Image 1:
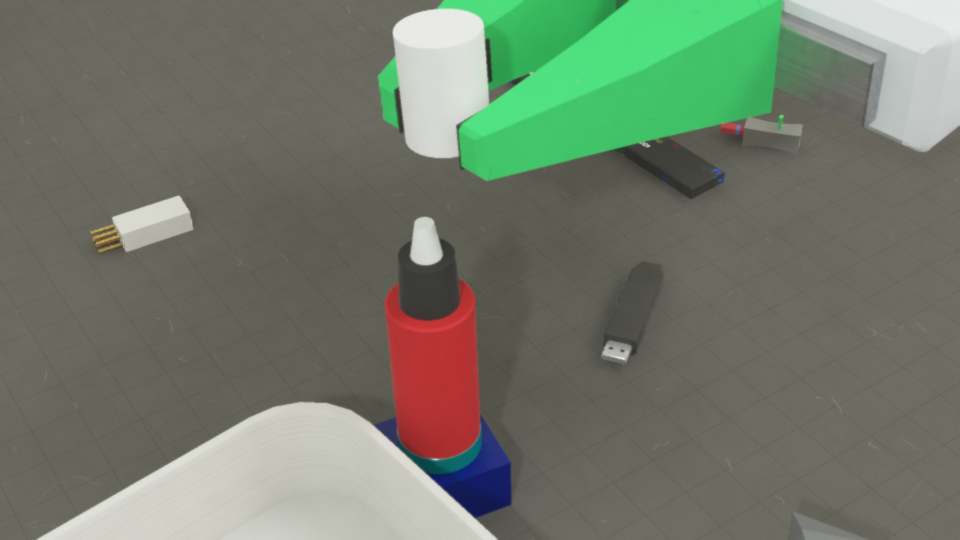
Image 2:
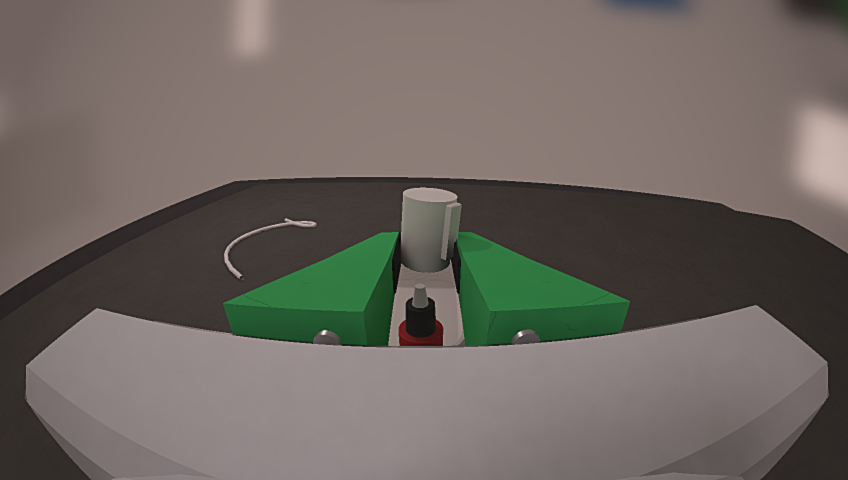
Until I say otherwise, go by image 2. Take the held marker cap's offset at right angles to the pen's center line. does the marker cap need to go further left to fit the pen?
yes
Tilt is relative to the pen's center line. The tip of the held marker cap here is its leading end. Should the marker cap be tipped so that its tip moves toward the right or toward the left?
Its tip should move toward the right.
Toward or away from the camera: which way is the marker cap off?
Toward the camera
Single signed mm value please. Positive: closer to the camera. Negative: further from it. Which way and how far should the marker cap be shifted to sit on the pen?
-11.4
